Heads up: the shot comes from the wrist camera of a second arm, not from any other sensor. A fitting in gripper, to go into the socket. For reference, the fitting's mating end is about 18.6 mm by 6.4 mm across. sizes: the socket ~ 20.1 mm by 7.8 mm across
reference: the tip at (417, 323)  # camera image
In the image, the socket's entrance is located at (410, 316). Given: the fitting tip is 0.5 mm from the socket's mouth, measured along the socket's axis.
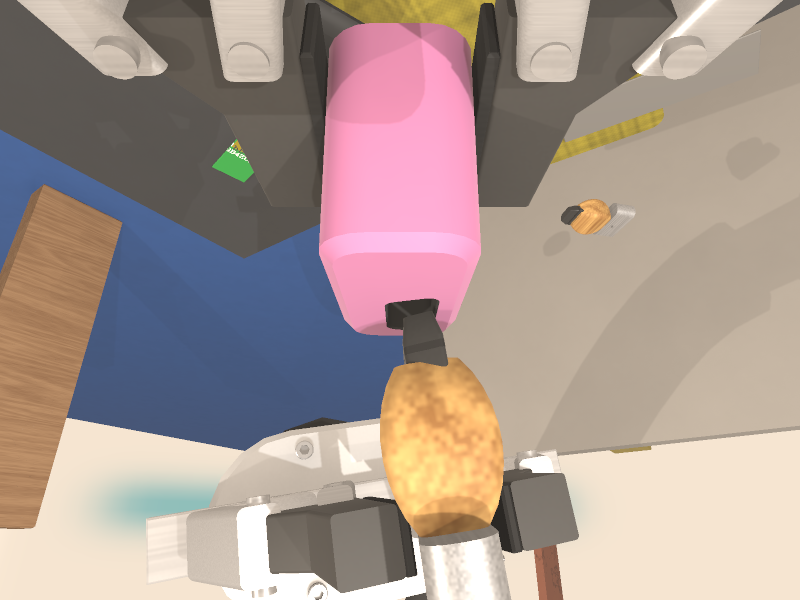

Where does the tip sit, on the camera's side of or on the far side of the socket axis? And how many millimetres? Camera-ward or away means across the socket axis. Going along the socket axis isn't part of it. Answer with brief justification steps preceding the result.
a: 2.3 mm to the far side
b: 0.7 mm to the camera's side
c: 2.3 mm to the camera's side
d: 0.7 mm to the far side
Tip at (417, 323), socket at (410, 316)
Gap along the axis ≈ 0.5 mm
Pushed straight in, it lands at (417, 320)
Its miss has a component of 3.5 px away from the camera
Scale that way ≈ 1.55 px/mm
Offset = 3.5 / 1.55 = 2.3 mm
=> a

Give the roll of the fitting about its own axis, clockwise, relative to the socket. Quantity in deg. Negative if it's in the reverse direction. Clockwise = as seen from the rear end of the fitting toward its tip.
-1

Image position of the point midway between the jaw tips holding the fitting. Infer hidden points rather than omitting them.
(461, 527)

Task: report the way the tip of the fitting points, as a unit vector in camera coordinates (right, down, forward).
[-0.15, -0.94, 0.29]
